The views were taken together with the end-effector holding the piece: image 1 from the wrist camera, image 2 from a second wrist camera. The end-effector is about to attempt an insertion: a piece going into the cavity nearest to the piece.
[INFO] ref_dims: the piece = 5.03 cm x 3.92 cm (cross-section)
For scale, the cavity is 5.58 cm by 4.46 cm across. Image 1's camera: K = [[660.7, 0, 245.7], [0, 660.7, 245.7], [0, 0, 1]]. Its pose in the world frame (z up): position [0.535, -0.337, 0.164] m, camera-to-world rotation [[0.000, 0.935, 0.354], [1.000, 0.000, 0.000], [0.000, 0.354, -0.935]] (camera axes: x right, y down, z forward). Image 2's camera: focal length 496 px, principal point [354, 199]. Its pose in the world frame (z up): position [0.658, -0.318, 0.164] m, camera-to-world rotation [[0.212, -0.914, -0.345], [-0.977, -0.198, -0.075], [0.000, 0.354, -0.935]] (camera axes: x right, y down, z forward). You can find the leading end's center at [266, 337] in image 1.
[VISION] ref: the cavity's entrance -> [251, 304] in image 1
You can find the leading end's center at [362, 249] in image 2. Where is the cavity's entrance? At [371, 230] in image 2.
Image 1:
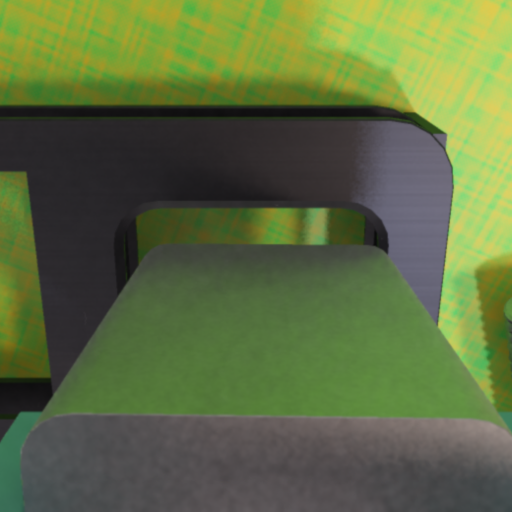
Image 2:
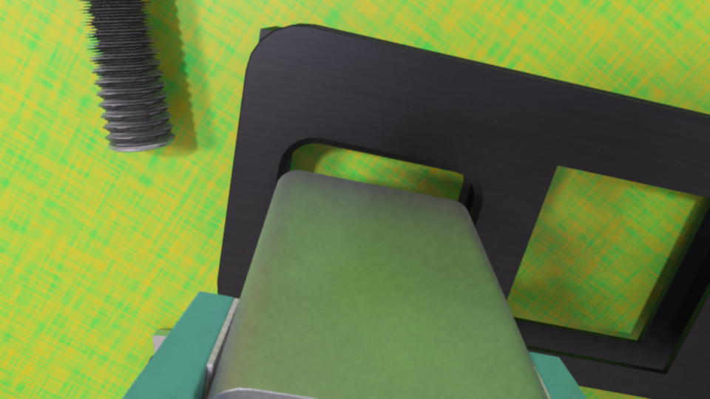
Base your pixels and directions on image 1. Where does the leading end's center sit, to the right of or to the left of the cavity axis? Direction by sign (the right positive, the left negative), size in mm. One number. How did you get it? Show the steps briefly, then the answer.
Leading end at [266, 337], cavity at [251, 304]
Gap along the axis ≈ 14.7 mm
Pushed straight in, it lands at [264, 305]
Its miss has a component of 13.2 px to the right
Scale that way ≈ 4.45 px/mm
Offset = 13.2 / 4.45 = 3.0 mm
So: 3.0
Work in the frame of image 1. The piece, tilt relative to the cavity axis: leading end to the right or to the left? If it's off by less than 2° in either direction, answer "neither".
neither
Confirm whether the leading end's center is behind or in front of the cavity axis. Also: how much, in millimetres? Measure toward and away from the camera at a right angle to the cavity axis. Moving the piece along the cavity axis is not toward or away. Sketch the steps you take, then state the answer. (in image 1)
Image 1: leading end at [266, 337], cavity at [251, 304]
Image 2: leading end at [362, 249], cavity at [371, 230]
Let g be the gap along the axis, d the offset away from image 1's camera, and s the offset to the right in image 1
s ≈ 3.0 mm
In image 1 it looks 6.6 mm out along the axis: 0.43 g + 0.9 d - 0.02 s = 6.6
In image 2 it looks 5.1 mm out along the axis: 0.41 g - 0.88 d - 0.23 s = 5.1
Solving: g = 14.8 mm, d = 0.3 mm
So: Behind, 0.3 mm
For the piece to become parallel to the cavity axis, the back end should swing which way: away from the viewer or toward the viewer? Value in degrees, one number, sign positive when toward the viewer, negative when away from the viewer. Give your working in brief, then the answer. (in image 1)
If it were straight, the piece would be seen about 29° from end-on
It's seen about 22° from end-on
Its back end leans 29 - 22 = 7° toward the viewer, so its leading end points away from the viewer
So: -7
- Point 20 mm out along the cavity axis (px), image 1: [251, 349]
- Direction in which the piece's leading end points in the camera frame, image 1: [0.03, -0.25, 0.97]
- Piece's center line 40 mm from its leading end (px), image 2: [364, 361]
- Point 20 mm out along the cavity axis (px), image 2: [373, 261]
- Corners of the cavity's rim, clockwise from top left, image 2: [290, 138], [484, 179], [441, 310], [266, 277]
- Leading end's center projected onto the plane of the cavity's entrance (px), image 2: [361, 227]
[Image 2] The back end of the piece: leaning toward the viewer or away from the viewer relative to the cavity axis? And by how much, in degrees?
Away, 6°
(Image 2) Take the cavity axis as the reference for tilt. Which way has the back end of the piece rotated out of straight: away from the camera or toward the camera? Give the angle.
Away from the camera, 6°
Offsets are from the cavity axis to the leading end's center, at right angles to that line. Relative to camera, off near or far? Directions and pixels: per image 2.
Near
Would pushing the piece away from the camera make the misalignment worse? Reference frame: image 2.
No
